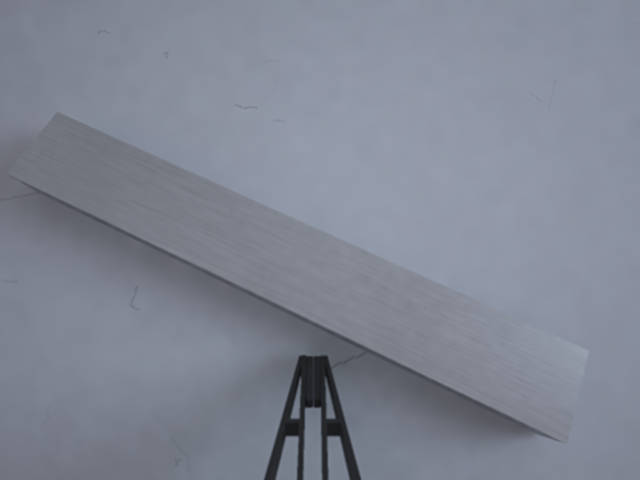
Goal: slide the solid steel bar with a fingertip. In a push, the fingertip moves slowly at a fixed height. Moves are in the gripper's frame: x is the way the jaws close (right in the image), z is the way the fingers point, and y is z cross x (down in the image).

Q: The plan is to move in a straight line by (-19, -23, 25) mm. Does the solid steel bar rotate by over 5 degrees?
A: No.

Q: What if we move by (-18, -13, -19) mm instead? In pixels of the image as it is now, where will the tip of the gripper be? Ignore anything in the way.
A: (252, 377)
